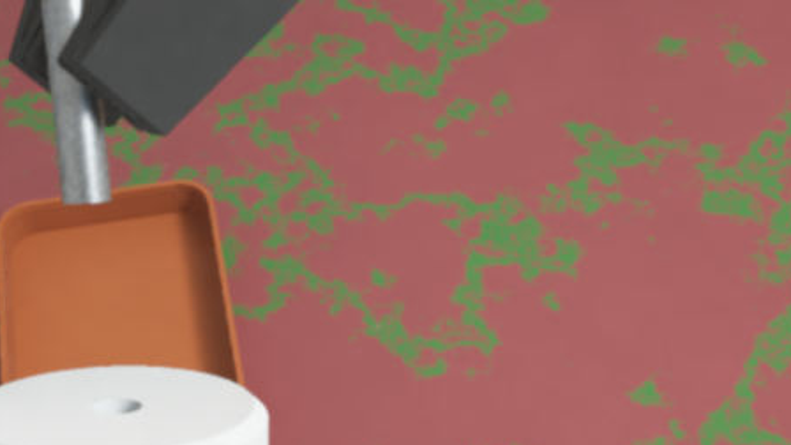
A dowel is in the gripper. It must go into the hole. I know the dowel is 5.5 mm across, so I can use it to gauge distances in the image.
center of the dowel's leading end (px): (87, 201)
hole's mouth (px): (117, 406)
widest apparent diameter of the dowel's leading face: 49 px
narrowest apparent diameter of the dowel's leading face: 3 px
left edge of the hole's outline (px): (91, 407)
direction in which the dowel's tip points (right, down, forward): [0.05, 0.95, 0.30]
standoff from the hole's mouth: 24.7 mm
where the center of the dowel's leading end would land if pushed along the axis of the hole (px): (99, 409)
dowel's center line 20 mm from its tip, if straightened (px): (75, 10)

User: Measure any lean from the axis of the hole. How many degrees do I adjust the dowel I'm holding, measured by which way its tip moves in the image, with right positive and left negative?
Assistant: -2°
